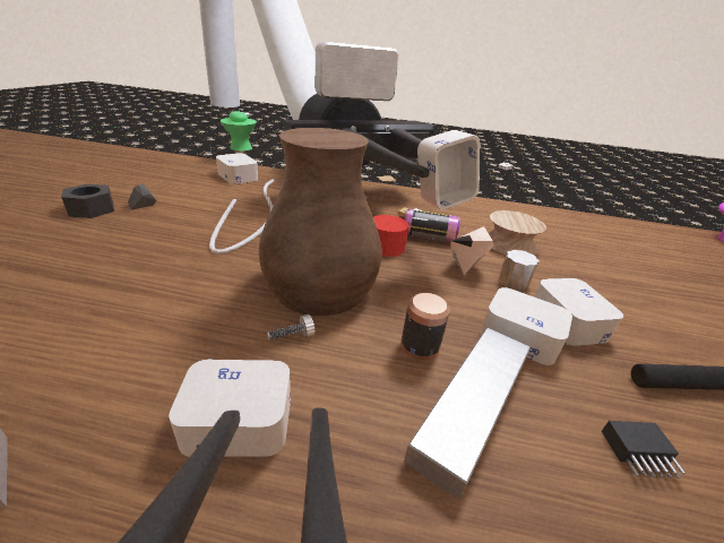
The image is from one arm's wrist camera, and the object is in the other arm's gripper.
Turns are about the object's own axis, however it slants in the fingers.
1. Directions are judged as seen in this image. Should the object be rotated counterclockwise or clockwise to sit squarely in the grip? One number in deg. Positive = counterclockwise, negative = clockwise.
-14
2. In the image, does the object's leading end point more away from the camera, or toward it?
toward
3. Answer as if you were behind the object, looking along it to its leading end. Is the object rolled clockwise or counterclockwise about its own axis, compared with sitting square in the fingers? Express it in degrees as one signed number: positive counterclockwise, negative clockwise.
-14
